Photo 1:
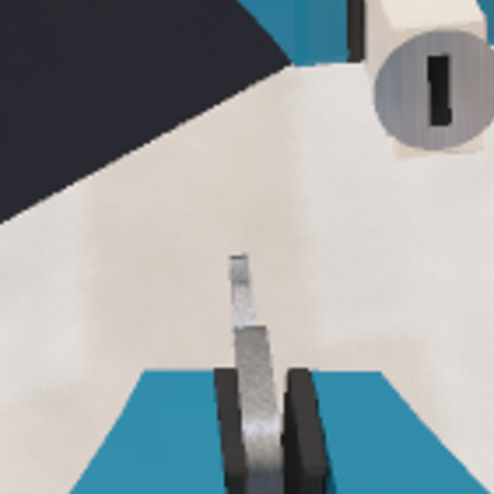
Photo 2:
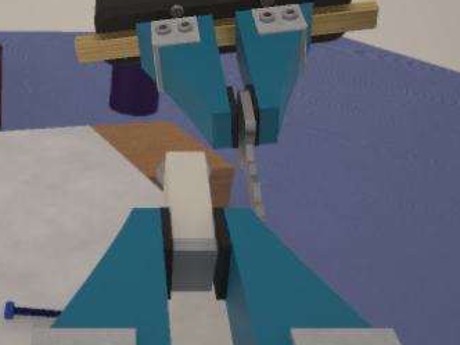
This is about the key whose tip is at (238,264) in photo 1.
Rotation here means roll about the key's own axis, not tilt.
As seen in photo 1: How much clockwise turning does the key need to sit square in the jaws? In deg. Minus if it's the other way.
6
